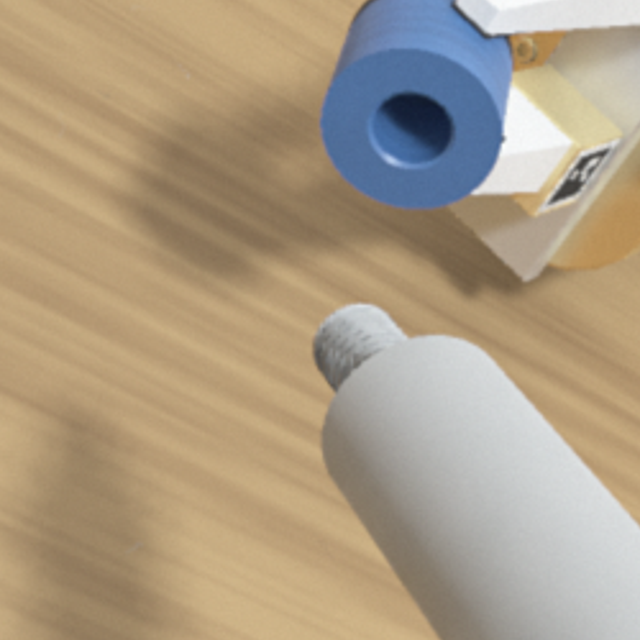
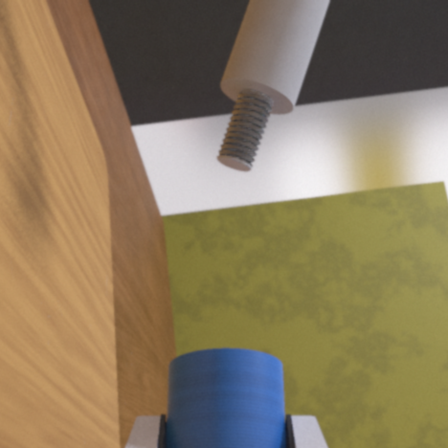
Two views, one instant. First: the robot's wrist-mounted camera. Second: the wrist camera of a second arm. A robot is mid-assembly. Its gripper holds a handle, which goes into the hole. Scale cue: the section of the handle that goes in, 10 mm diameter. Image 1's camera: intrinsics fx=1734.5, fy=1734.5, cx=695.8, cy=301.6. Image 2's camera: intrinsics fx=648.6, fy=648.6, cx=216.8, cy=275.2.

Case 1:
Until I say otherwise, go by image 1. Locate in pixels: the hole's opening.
[411, 130]
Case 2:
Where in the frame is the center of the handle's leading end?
[353, 341]
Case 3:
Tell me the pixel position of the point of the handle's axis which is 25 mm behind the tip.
[437, 451]
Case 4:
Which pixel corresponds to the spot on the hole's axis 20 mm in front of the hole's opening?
[394, 202]
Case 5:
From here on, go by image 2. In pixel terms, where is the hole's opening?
[225, 367]
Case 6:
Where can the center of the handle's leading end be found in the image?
[233, 164]
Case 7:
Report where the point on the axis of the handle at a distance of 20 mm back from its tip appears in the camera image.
[257, 94]
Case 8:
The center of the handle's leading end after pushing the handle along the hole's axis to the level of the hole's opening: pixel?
[236, 369]
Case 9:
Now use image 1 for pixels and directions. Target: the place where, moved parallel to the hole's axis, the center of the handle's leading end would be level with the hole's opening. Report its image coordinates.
[411, 112]
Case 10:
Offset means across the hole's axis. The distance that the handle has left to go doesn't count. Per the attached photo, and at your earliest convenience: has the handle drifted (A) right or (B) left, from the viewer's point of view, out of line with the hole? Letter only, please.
B
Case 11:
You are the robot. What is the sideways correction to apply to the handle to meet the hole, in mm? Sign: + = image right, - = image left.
+0.7 mm
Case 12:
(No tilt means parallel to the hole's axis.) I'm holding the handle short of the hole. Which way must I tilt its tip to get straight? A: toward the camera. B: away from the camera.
A
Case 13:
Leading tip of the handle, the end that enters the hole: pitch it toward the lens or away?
Toward the lens
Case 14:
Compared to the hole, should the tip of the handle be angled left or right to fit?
Right.
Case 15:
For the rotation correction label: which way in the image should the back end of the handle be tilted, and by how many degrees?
Left, 25°
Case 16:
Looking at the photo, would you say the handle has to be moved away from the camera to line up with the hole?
Yes
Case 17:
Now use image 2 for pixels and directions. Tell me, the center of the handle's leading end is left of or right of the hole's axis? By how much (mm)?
2.4 mm right
